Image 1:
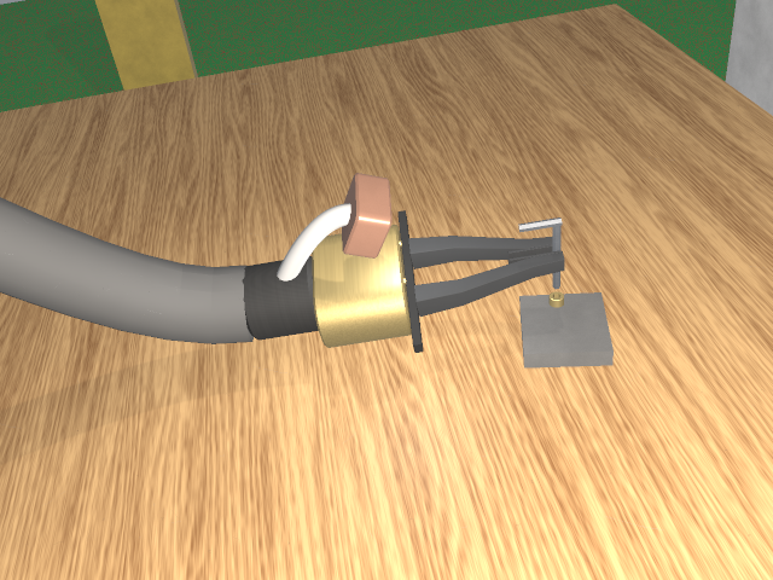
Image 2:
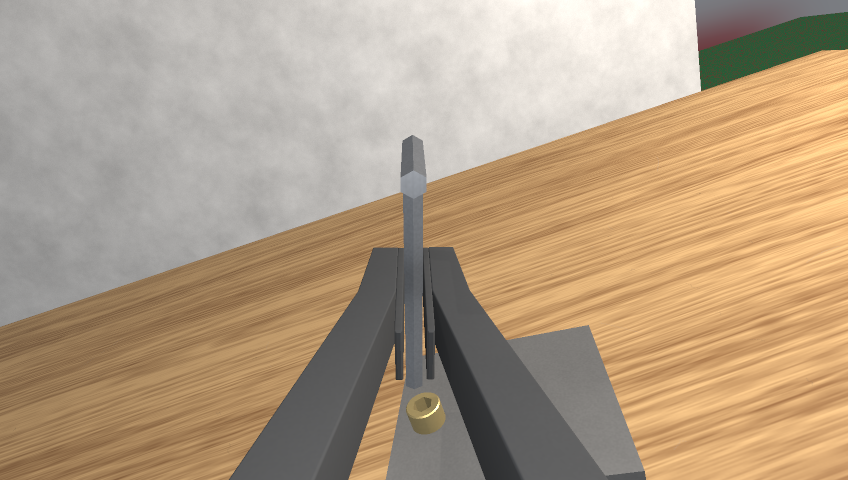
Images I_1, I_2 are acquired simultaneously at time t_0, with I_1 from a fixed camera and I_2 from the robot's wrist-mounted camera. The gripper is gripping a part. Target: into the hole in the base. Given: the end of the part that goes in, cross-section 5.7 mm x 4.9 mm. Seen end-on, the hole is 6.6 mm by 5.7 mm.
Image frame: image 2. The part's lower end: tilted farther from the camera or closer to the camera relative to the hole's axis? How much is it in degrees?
7.6 deg farther
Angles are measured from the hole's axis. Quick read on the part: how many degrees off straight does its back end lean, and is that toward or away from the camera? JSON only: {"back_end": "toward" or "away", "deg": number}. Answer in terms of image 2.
{"back_end": "toward", "deg": 7.6}
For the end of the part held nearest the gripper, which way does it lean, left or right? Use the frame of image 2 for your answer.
right
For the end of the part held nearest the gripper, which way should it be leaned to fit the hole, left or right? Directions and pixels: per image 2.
left
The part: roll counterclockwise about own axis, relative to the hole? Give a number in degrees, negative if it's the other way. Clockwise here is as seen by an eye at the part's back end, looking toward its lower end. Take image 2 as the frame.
6.9
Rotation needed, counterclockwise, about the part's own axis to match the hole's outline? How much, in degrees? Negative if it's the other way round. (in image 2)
-6.9
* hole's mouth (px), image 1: (556, 295)
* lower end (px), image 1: (556, 286)
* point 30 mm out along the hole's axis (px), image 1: (556, 262)
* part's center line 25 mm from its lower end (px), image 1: (556, 265)
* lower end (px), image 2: (414, 383)
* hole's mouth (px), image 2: (422, 404)
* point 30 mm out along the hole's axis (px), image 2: (392, 325)
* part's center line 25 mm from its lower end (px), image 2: (413, 315)
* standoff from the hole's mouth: 8.5 mm
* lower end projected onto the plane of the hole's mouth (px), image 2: (422, 404)
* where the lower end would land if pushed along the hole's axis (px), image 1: (556, 295)
